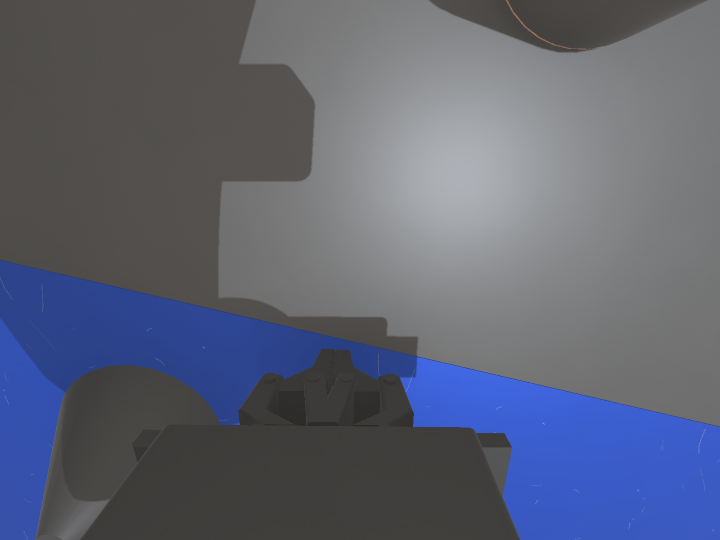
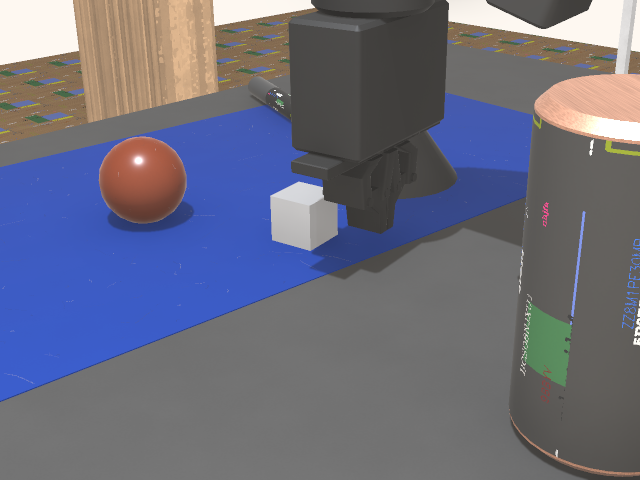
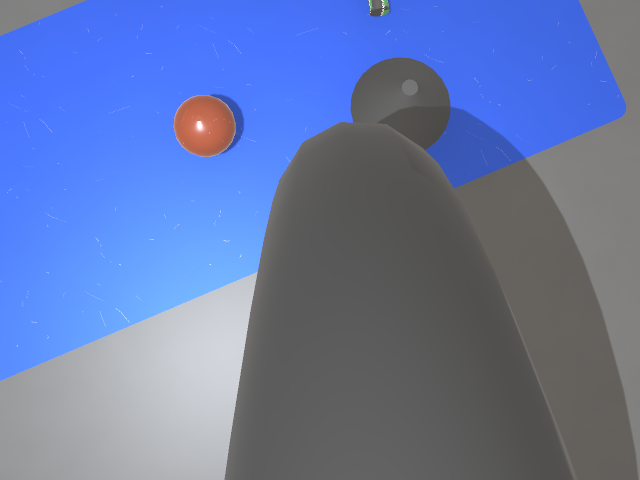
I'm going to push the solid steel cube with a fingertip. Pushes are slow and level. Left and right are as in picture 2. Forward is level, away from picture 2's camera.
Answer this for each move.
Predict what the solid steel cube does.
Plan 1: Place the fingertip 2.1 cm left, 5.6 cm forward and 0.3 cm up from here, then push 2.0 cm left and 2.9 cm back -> It slides, and turns counterclockwise by about 25° (seen from above).
